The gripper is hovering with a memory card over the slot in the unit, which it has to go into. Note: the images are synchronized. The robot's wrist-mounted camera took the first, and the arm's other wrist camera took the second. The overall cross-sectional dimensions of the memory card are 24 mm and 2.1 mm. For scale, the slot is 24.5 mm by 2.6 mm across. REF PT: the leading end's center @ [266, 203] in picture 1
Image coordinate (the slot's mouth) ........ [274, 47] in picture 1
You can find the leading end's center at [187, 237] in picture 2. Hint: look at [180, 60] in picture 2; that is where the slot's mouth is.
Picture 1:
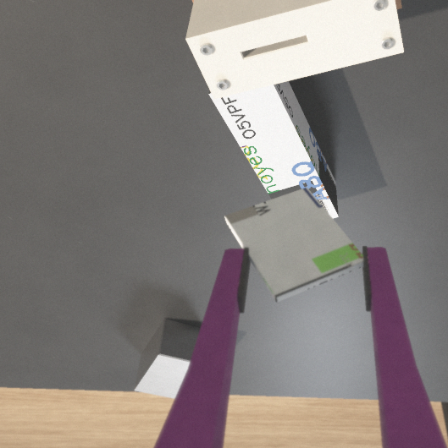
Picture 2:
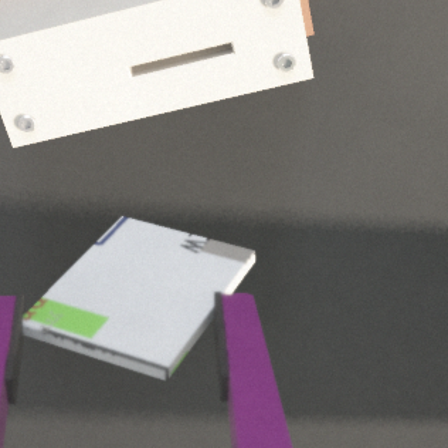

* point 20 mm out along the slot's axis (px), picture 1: [274, 77]
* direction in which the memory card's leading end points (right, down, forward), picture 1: [-0.49, -0.61, 0.62]
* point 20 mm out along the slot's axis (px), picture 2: [180, 92]
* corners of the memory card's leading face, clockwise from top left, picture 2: [122, 215], [255, 250], [255, 261], [123, 226]
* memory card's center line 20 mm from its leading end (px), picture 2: [129, 304]
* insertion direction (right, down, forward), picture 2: [0.00, -0.54, 0.84]
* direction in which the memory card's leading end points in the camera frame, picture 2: [0.44, -0.53, 0.73]
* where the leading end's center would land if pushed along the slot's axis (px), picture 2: [185, 62]
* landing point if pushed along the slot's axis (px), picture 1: [271, 46]
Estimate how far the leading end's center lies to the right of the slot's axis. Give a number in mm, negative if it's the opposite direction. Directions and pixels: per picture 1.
-1
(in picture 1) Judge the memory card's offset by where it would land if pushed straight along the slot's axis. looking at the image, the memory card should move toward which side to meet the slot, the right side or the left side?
the right side
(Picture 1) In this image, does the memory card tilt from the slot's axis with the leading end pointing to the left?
yes
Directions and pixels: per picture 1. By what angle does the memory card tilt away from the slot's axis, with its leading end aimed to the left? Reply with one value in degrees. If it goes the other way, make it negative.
25.2
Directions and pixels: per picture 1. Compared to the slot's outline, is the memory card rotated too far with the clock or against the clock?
with
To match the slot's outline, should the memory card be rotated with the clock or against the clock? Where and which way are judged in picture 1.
against
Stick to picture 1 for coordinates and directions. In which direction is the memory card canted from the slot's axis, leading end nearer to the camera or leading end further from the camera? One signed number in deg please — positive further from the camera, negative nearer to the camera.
6.3
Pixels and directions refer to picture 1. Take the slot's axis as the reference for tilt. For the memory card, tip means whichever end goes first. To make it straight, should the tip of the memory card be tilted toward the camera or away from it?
The tip should be tilted 6.3° toward the camera.
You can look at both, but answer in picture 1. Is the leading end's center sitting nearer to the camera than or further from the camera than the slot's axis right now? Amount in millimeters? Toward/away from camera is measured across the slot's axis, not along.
0 mm
